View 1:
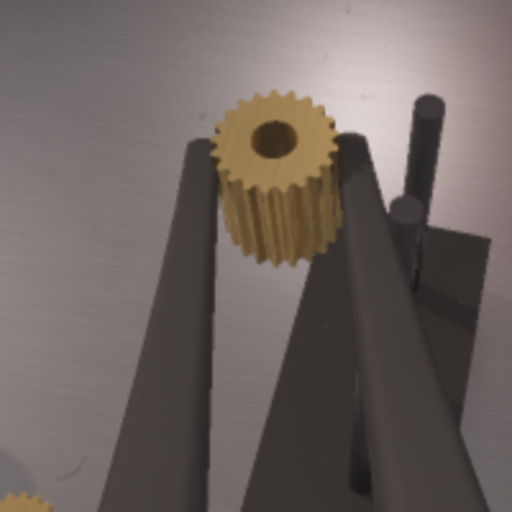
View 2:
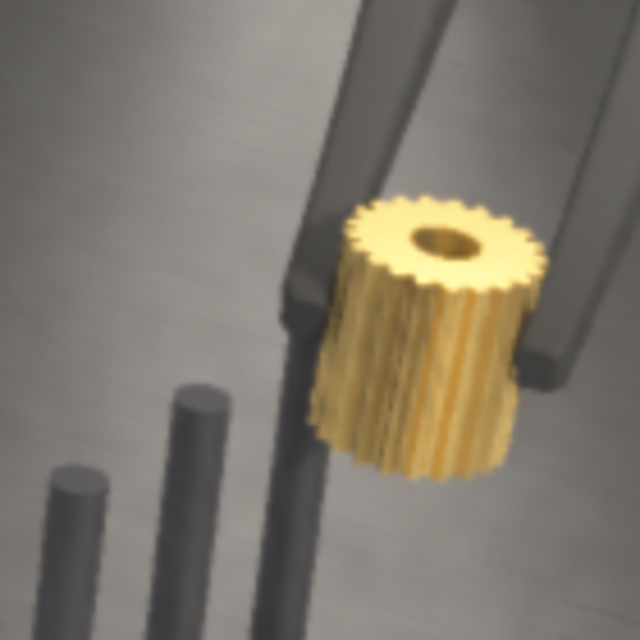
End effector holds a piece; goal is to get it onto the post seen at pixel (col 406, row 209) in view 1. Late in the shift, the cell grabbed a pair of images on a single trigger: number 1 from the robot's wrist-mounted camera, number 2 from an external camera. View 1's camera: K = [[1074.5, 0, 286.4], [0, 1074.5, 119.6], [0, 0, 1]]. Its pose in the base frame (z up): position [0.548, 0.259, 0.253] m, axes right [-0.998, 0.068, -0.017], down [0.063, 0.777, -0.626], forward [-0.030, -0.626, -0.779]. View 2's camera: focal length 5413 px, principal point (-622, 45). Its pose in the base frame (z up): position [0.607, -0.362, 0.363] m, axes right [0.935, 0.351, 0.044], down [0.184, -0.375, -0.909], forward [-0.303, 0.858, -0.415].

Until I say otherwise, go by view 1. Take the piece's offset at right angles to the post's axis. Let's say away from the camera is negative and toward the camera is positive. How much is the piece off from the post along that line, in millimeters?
+3.5 mm
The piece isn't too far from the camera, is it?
No, it isn't.
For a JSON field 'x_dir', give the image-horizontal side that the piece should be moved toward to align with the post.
right
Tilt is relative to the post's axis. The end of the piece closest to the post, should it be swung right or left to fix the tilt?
It should be swung left.
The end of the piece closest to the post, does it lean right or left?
It leans right.
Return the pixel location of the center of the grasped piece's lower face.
(284, 217)
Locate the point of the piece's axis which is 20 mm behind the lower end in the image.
(275, 149)
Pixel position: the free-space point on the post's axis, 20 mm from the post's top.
(414, 141)
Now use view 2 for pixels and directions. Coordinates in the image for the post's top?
(202, 397)
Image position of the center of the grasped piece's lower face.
(407, 432)
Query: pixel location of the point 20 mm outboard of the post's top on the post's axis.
(223, 230)
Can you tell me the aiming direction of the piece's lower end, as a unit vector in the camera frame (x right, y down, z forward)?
[-0.09, 0.90, 0.43]
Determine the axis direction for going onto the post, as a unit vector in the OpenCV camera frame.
[-0.04, 0.91, 0.41]
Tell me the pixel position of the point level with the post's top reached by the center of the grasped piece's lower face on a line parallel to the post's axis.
(407, 438)
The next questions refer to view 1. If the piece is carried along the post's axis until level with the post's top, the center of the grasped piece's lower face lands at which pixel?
(284, 219)
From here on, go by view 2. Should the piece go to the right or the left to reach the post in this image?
The left
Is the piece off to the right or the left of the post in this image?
The right
